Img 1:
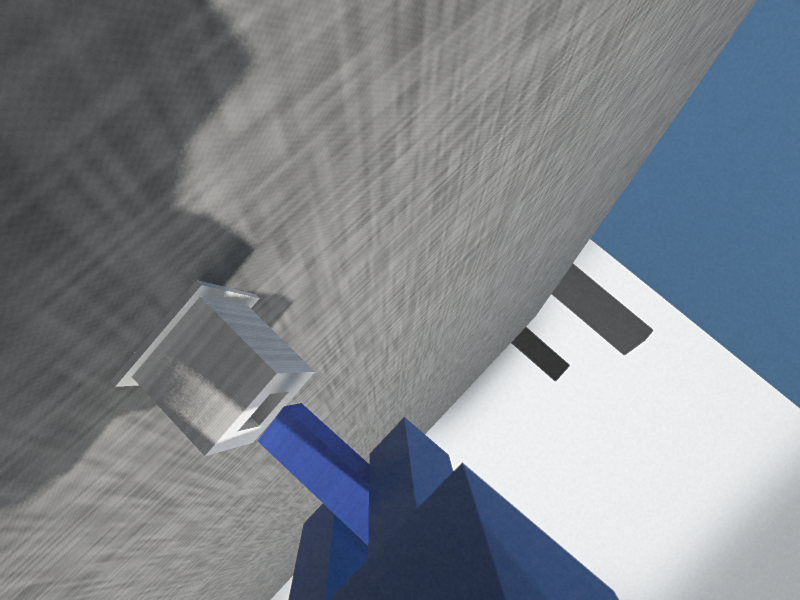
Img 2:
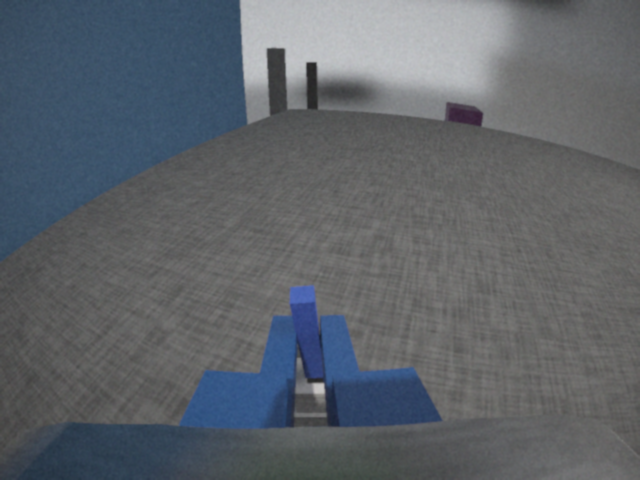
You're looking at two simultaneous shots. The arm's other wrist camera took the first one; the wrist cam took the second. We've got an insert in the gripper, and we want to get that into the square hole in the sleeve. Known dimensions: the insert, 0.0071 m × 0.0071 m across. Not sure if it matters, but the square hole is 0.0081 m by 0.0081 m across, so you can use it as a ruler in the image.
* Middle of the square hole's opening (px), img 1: [263, 410]
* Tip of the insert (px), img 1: [279, 421]
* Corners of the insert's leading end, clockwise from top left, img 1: [283, 406], [301, 402], [276, 435], [257, 441]
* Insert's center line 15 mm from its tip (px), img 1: [347, 484]
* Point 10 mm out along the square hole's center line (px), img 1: [306, 454]
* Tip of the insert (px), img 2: [314, 370]
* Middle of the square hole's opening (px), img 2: [315, 375]
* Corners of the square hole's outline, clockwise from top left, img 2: [305, 366], [326, 366], [326, 383], [305, 383]
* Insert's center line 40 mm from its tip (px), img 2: [302, 297]
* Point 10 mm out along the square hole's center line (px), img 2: [315, 360]
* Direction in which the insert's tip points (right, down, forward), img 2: [0.07, 0.83, 0.55]
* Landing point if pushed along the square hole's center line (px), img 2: [314, 374]
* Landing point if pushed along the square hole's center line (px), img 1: [267, 408]
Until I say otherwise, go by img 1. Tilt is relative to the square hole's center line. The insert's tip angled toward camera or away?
away
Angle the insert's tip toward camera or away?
toward
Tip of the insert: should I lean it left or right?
Right.
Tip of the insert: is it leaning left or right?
Left.
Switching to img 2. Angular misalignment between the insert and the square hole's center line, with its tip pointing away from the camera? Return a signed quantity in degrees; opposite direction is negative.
1
